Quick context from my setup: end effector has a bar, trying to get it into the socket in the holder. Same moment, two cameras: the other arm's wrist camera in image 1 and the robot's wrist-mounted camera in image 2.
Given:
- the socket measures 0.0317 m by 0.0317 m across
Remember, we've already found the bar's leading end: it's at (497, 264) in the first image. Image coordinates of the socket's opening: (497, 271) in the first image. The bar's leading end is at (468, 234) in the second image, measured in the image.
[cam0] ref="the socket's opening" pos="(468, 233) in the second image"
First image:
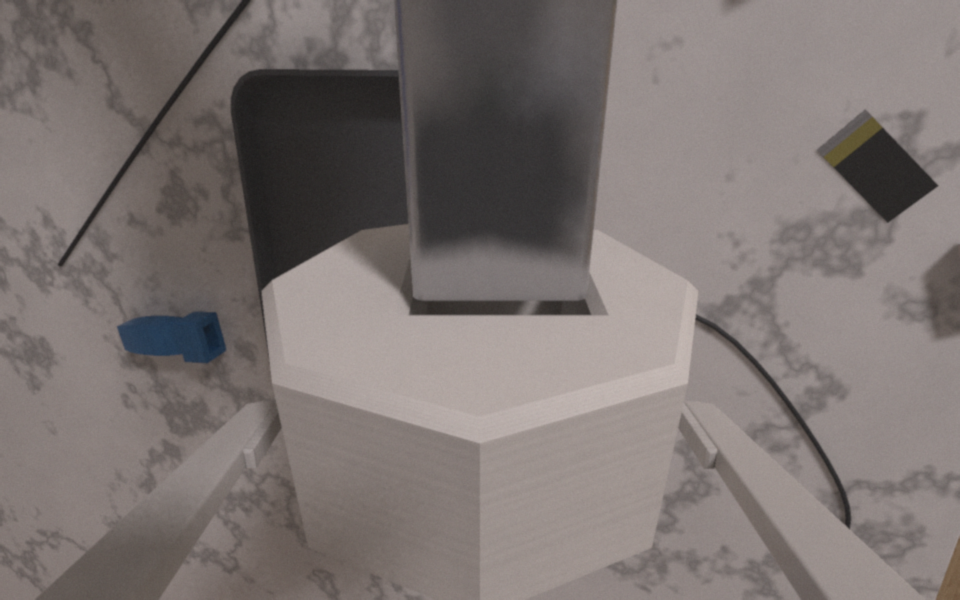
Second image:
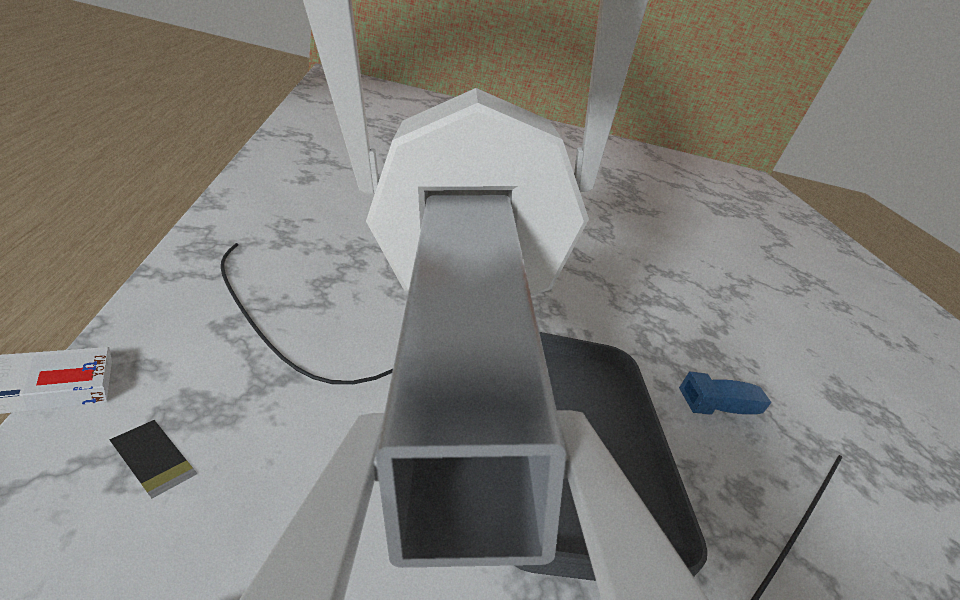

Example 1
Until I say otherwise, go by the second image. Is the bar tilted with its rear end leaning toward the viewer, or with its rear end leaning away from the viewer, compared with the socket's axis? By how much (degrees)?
0 degrees

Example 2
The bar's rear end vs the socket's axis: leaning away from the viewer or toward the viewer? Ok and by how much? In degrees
0 degrees
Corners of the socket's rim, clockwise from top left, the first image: (423, 241), (567, 241), (594, 309), (406, 309)
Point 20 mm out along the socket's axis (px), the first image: (499, 168)
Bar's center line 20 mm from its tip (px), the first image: (499, 160)
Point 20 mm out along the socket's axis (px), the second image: (469, 255)
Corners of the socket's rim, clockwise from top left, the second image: (423, 192), (512, 191), (510, 271), (428, 272)
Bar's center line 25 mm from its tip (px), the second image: (469, 263)
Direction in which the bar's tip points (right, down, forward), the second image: [-0.02, -0.49, 0.87]
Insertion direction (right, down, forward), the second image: [-0.02, -0.49, 0.87]
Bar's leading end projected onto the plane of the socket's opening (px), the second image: (468, 233)
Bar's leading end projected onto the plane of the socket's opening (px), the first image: (497, 271)
